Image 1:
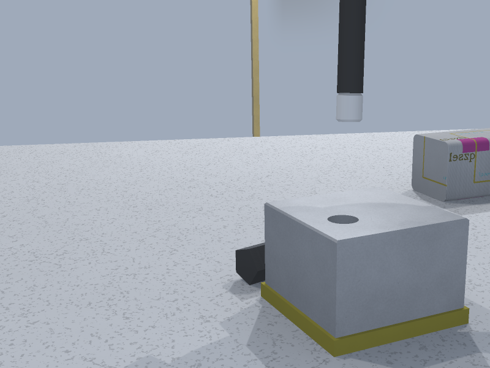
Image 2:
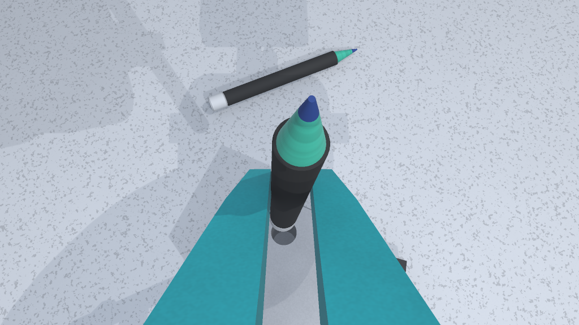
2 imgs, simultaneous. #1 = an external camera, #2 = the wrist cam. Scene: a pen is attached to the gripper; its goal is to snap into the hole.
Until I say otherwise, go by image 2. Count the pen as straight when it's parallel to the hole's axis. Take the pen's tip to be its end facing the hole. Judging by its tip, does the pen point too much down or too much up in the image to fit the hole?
up
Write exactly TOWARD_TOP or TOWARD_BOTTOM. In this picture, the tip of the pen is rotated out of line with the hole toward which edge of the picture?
TOWARD_TOP
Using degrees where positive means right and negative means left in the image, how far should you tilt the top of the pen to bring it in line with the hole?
-2.9°
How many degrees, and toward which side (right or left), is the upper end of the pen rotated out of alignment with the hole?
2.9° to the right
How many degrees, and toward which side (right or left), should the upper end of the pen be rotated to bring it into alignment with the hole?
2.9° to the left
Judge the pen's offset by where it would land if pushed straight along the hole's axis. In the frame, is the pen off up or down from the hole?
down
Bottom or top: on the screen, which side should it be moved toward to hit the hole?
top
